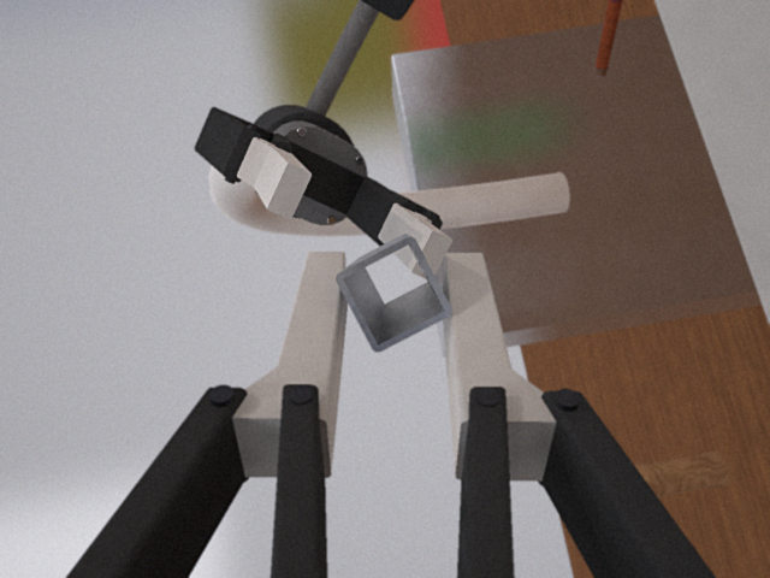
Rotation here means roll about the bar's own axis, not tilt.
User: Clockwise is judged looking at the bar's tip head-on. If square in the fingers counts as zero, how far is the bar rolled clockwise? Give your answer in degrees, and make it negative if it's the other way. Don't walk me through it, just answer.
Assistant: 28

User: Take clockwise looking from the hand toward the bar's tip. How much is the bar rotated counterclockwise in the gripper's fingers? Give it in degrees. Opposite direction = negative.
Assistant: 28
